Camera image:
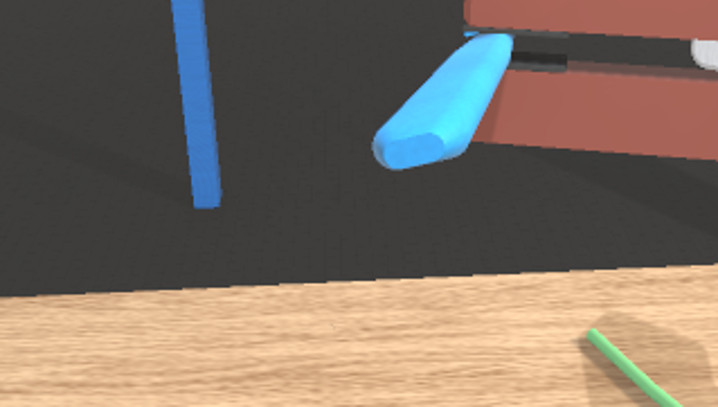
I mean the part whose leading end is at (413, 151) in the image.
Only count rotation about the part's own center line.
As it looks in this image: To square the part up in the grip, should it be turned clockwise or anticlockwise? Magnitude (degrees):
18 degrees clockwise
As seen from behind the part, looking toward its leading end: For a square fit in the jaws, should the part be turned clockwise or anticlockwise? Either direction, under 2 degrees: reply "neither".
anticlockwise
